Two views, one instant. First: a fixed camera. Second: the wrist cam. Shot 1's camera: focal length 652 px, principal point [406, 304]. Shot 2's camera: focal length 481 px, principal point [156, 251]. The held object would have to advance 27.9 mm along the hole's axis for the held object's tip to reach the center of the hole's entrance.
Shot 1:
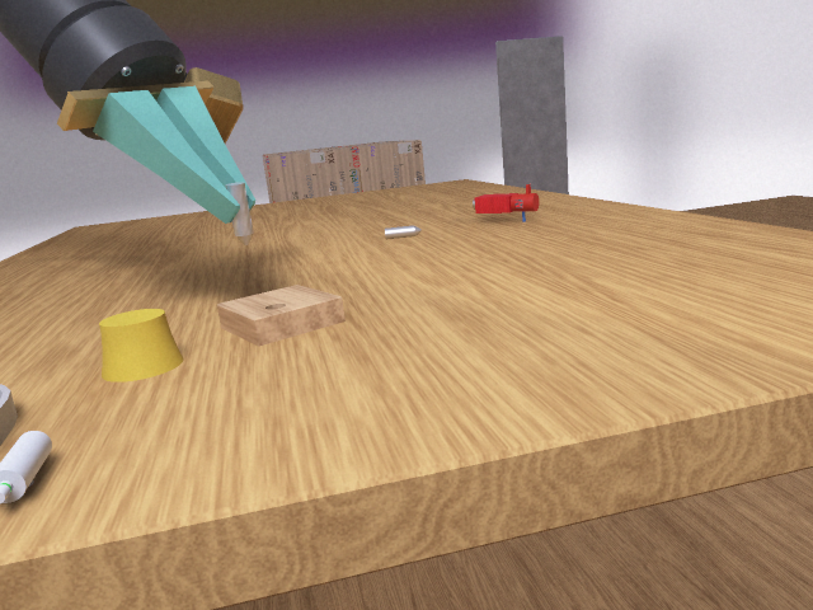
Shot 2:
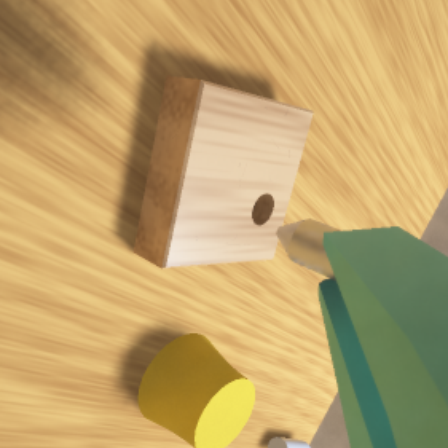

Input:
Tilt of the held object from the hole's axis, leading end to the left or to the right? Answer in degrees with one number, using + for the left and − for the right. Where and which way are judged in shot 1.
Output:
-1
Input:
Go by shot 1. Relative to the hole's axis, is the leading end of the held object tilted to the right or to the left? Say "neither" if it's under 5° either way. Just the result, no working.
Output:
neither
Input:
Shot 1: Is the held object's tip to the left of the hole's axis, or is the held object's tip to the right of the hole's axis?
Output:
Left
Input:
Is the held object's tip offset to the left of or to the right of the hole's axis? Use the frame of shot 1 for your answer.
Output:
Left
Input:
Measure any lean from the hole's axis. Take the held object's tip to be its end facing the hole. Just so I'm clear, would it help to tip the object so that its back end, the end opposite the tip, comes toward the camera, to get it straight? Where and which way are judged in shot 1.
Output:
No
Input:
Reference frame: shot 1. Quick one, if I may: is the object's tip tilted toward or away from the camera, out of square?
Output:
Away
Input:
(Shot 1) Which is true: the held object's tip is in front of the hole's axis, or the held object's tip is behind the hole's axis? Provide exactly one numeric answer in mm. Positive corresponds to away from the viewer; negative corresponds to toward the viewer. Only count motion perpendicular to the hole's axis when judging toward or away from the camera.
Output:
29.2
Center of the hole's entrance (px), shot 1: [275, 306]
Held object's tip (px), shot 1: [246, 244]
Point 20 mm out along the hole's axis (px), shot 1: [269, 266]
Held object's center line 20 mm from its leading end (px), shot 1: [239, 206]
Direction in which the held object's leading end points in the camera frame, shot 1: [0.10, 0.94, 0.33]
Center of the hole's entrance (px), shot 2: [263, 209]
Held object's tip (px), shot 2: [279, 230]
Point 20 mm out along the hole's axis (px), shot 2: [321, 229]
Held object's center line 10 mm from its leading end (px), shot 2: [320, 248]
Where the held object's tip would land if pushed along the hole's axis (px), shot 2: [192, 197]
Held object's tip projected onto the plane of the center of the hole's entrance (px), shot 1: [255, 296]
